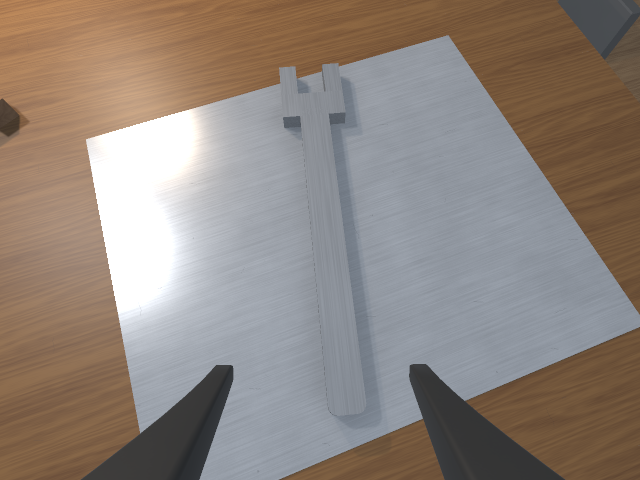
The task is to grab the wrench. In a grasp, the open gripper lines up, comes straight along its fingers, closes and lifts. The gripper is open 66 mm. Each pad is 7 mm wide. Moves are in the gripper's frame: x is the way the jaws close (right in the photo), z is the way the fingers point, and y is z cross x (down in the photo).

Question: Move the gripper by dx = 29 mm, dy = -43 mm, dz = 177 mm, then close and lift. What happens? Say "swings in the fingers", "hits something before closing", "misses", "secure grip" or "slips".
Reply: hits something before closing

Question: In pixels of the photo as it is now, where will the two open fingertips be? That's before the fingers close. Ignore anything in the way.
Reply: (315, 202) and (401, 202)

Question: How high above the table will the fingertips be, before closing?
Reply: 11 mm

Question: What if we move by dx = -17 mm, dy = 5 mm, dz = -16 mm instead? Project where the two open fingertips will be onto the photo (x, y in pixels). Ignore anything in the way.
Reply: (174, 409) and (368, 408)

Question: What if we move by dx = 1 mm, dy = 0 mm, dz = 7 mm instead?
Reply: (239, 362) and (408, 362)

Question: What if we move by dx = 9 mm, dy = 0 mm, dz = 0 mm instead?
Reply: (258, 372) and (434, 371)

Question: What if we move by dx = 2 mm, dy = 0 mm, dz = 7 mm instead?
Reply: (241, 363) and (409, 362)

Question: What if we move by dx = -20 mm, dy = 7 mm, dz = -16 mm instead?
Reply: (167, 415) and (360, 414)

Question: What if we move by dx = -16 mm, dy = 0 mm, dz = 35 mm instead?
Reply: (214, 332) and (358, 332)

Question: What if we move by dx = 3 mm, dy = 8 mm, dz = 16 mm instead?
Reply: (248, 368) and (407, 368)

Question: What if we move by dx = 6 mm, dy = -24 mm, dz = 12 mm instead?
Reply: (251, 301) and (419, 300)
